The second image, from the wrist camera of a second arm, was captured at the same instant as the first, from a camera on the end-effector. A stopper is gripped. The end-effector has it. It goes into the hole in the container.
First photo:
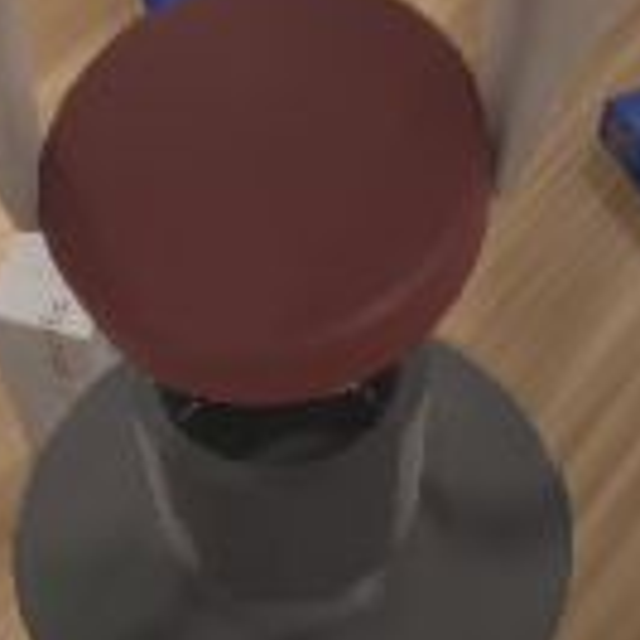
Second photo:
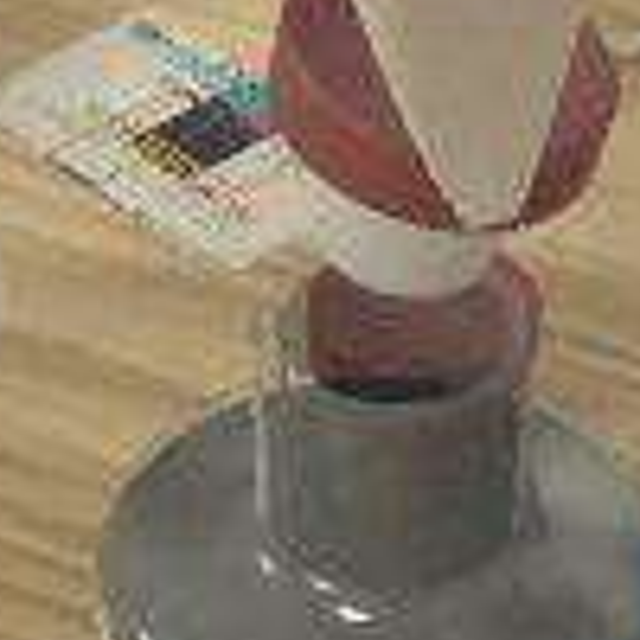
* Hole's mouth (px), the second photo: [394, 327]
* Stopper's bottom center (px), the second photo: [399, 231]
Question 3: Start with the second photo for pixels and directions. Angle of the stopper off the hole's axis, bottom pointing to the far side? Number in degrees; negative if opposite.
5
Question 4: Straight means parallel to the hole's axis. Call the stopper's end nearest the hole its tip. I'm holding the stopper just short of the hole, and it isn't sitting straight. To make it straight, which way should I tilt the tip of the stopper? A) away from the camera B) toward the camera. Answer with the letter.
B
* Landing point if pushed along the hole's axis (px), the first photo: [309, 365]
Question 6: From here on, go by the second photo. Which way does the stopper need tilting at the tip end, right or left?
Right
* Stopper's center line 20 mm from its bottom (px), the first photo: [275, 211]
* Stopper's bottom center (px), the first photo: [306, 302]
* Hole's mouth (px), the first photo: [276, 356]
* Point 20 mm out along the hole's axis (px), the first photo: [268, 253]
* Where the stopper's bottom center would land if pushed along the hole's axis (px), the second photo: [397, 307]
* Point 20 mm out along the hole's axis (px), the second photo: [397, 207]
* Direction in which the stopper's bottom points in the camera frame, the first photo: [0.19, 0.40, 0.90]
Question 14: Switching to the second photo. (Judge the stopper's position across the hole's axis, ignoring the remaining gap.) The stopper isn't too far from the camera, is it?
Yes, it is.
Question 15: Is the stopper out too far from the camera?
Yes
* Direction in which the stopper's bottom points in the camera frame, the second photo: [-0.25, 0.60, 0.76]
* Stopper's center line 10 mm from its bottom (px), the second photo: [415, 176]
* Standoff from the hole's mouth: 12.9 mm
